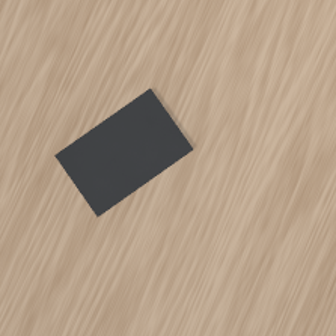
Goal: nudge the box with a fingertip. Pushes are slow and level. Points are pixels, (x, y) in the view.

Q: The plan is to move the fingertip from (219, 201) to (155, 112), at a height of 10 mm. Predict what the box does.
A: It slides, and turns counterclockwise by about 55° (seen from above).
